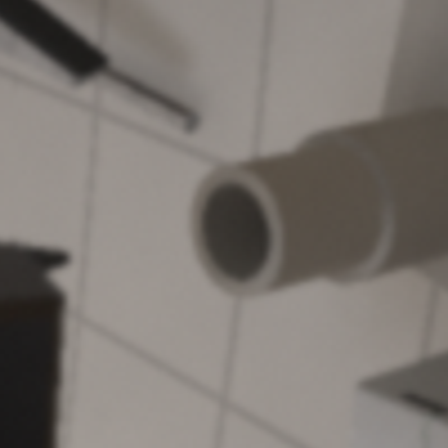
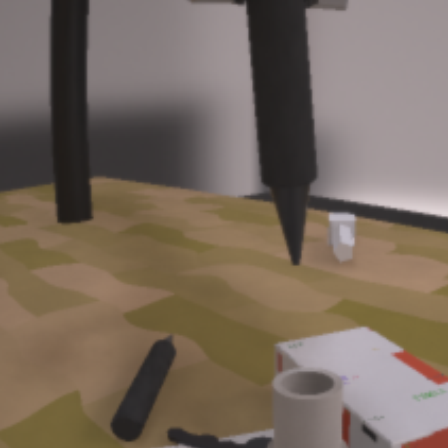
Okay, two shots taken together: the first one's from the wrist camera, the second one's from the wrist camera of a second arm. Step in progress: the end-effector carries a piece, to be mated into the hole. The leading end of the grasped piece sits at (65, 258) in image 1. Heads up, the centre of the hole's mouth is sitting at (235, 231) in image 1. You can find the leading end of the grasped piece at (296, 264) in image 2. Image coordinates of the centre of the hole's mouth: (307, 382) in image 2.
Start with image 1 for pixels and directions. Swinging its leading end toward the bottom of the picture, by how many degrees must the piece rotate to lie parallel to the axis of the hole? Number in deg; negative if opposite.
-5
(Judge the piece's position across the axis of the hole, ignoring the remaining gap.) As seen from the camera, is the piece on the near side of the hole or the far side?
near
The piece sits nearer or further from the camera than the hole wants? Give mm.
Nearer, 2.5 mm.
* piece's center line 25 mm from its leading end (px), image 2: (287, 161)
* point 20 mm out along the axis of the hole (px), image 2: (308, 309)
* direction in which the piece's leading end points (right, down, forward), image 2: [0.07, 0.93, 0.35]
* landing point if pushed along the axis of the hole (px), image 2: (296, 382)
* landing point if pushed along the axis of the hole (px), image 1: (244, 216)
